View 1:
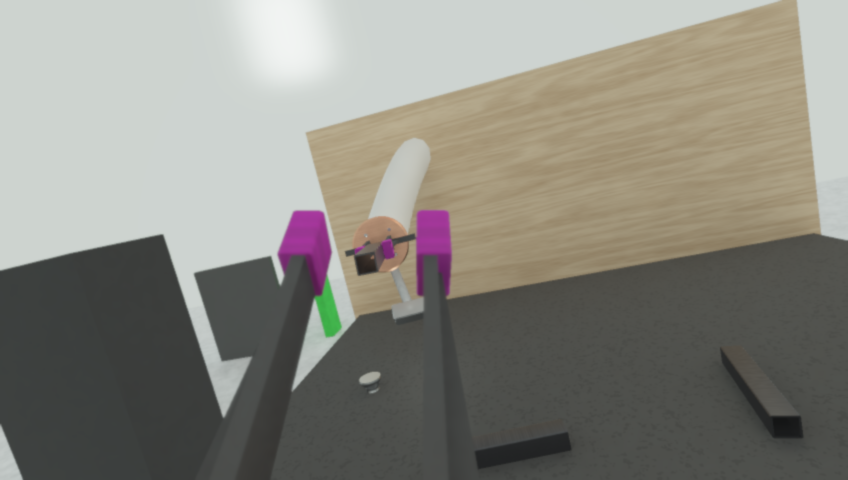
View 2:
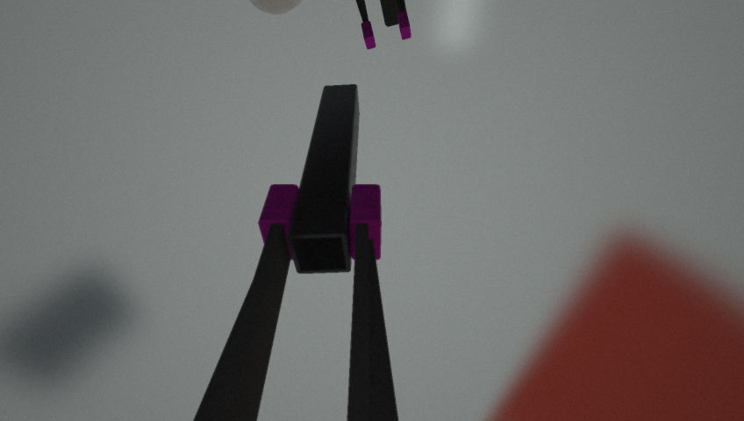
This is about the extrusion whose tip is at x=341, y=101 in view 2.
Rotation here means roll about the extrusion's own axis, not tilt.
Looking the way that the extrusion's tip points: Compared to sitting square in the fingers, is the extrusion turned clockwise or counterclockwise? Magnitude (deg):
Counterclockwise, 3°
